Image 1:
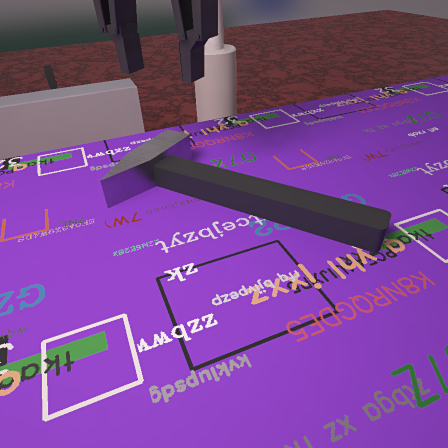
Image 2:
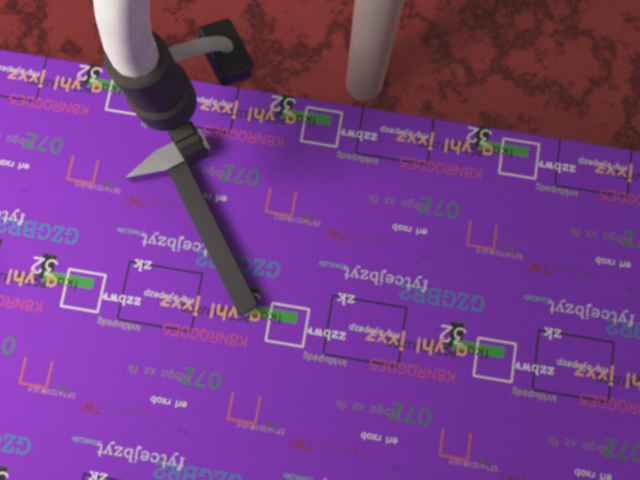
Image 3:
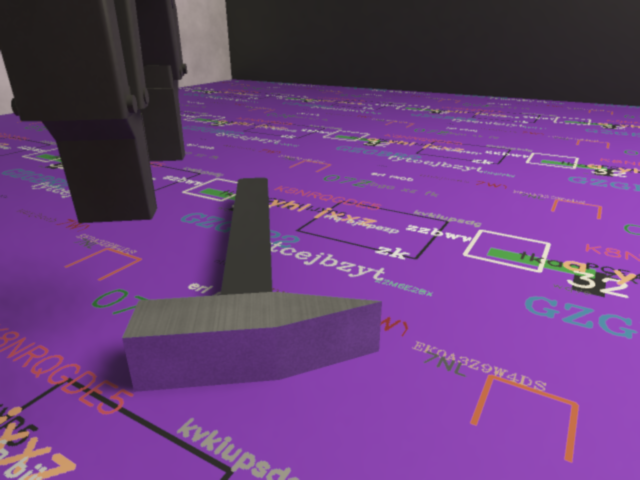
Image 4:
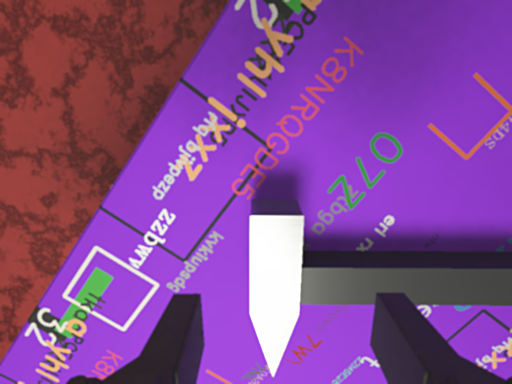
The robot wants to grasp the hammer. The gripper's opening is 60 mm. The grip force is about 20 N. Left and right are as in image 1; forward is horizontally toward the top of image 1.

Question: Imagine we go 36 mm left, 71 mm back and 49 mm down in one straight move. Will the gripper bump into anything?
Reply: No
